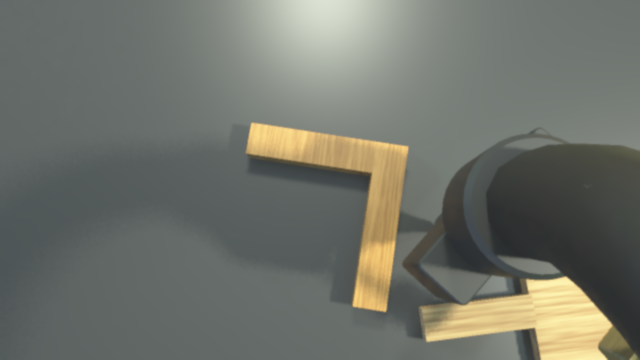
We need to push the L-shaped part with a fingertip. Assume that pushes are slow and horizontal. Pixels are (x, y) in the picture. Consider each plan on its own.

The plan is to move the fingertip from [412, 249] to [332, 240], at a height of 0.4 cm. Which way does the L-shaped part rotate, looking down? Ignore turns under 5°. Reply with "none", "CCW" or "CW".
CW

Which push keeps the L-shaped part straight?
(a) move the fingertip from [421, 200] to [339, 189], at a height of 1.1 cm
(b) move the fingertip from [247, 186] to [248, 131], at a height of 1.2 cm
(a)

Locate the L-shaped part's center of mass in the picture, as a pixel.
[349, 191]
